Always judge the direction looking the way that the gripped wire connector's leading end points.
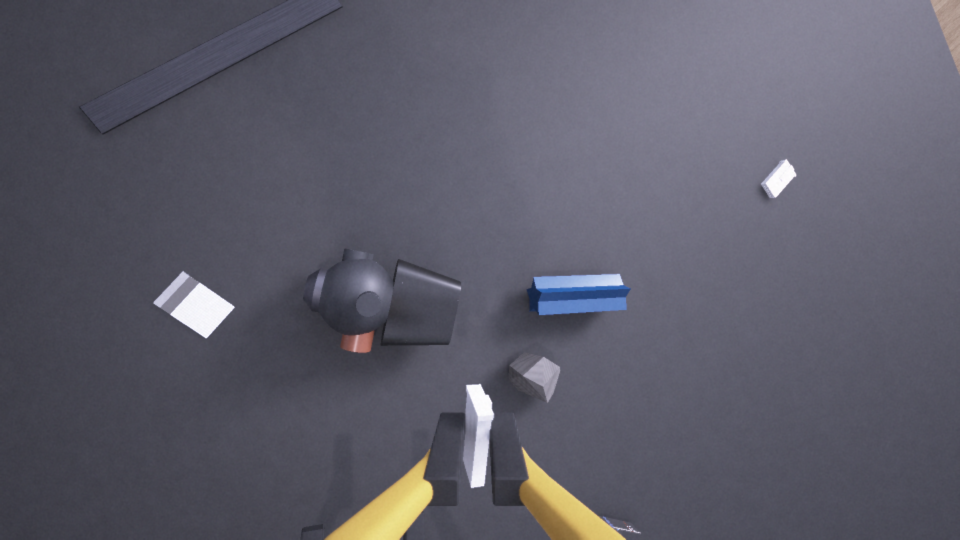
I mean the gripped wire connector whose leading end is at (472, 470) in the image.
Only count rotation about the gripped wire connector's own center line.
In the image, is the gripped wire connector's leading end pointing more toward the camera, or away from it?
away

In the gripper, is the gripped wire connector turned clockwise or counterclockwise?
counterclockwise
